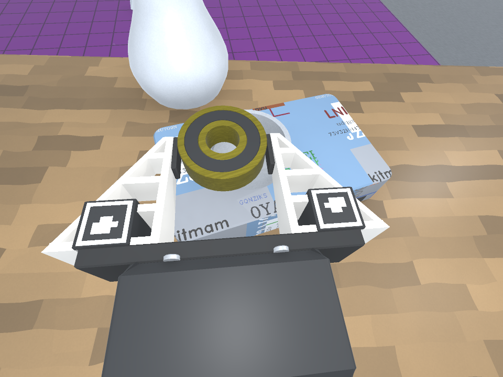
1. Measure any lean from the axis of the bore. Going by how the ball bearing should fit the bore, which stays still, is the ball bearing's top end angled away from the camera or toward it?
The top end is angled 5 degrees toward the camera.
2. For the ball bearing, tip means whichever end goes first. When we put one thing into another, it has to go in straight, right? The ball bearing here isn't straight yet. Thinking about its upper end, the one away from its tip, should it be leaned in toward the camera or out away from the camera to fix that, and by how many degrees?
Out away from the camera, 5 degrees.
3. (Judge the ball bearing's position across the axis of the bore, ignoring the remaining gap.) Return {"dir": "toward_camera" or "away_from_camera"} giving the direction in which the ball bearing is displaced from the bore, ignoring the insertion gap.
{"dir": "toward_camera"}
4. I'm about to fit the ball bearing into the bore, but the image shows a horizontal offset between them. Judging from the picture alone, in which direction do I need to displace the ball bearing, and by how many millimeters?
Right, 12 mm.
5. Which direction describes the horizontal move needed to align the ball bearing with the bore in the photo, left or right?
Right
